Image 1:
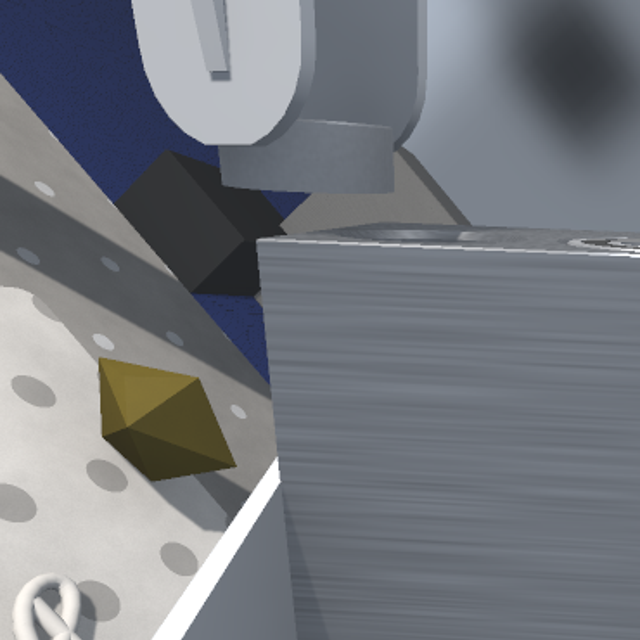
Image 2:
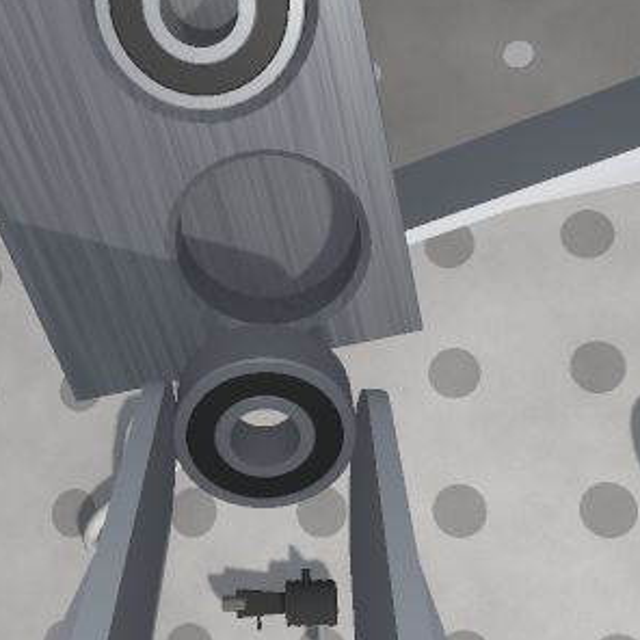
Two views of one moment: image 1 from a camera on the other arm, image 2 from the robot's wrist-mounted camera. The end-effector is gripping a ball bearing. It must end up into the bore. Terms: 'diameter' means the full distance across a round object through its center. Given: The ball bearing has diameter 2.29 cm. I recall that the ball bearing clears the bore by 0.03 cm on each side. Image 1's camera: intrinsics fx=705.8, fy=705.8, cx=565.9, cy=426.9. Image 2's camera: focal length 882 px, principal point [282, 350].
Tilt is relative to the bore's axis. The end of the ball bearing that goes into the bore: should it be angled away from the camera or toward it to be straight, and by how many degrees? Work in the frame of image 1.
Toward the camera, 3°
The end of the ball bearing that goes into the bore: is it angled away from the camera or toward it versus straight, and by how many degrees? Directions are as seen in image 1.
Away from the camera, 3°
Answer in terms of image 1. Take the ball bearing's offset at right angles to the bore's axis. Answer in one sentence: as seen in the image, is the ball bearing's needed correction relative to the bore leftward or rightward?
Its needed correction is rightward.
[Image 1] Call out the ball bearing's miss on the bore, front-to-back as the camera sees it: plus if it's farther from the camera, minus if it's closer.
+10.5 mm
